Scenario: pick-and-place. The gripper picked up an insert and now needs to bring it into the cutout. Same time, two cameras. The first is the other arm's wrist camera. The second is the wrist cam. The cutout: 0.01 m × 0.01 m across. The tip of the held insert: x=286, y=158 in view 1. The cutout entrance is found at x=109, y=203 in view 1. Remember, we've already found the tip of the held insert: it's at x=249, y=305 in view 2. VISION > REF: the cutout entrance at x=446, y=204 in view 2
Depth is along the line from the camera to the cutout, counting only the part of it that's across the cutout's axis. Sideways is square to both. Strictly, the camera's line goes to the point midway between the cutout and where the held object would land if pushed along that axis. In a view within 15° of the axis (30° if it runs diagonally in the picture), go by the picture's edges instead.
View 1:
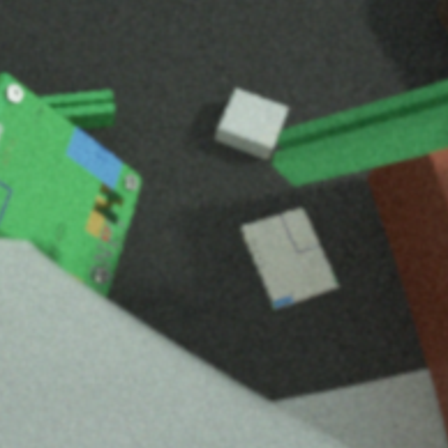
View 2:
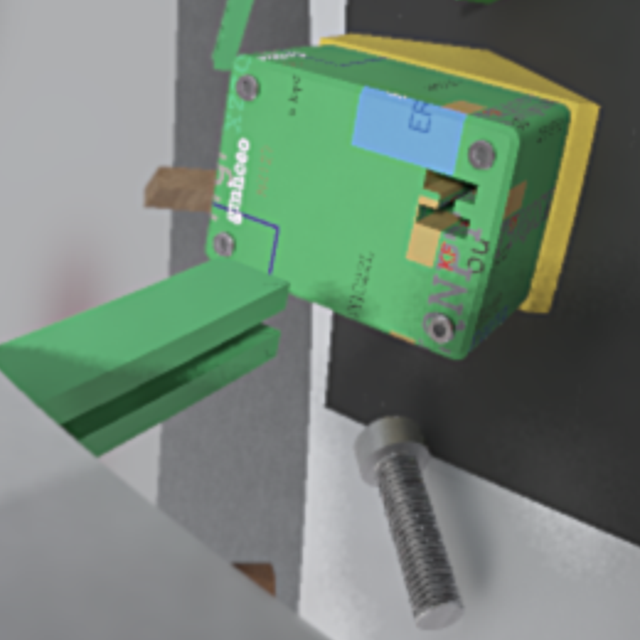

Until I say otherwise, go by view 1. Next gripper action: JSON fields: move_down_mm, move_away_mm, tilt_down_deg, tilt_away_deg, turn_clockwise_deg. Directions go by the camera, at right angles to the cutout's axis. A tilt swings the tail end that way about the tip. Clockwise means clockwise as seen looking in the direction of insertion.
{"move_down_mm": -0.1, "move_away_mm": 0.1, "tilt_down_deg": 0, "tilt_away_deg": 0, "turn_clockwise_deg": 0}
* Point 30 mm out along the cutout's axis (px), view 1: x=185, y=184
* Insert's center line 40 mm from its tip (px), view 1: x=439, y=116
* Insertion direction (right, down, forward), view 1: [-0.64, 0.25, 0.72]
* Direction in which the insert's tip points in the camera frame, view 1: [-0.64, 0.25, 0.72]
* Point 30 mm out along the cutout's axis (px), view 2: x=370, y=243
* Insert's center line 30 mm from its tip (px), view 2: x=79, y=388
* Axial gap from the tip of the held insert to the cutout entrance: 63 mm
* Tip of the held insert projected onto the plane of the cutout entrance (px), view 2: x=446, y=204
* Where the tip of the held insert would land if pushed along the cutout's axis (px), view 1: x=109, y=204
